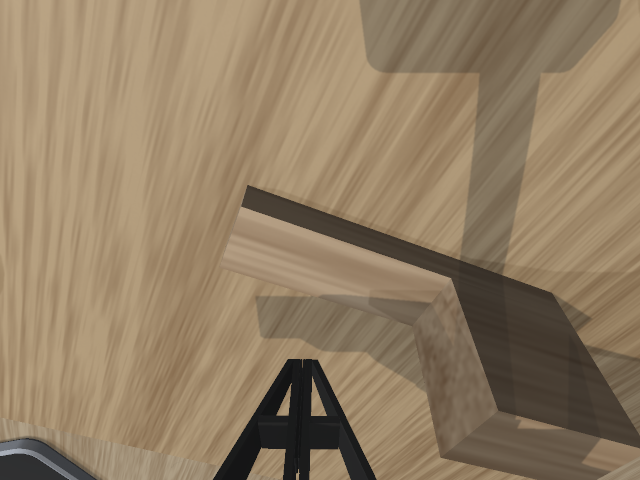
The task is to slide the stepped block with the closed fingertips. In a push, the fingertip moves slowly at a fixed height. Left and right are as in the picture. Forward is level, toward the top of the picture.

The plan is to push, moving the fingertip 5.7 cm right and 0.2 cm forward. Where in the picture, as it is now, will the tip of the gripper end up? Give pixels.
(513, 363)

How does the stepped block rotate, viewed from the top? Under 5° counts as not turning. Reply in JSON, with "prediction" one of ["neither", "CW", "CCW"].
{"prediction": "CW"}

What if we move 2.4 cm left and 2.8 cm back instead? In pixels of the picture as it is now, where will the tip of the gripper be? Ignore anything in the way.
(228, 420)

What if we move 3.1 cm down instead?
(307, 287)
